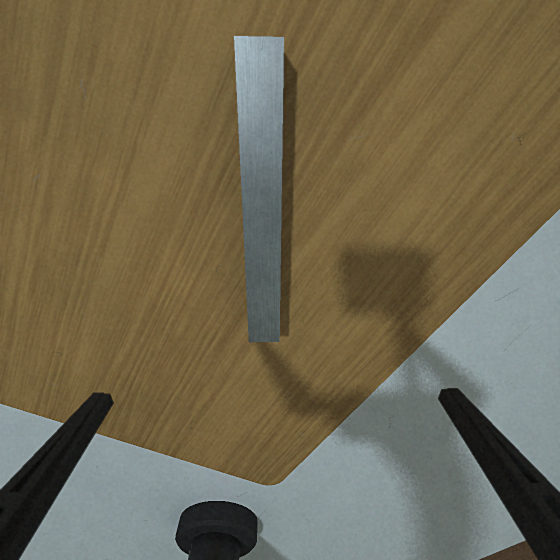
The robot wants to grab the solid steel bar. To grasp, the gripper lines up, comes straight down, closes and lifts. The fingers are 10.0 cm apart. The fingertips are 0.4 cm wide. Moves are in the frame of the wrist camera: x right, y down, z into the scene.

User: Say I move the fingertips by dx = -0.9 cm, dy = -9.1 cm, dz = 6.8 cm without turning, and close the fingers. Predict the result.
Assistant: It's held firmly, and lifts cleanly.

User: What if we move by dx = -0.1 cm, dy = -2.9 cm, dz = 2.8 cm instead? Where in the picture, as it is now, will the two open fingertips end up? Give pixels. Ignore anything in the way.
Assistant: (151, 297) and (398, 295)
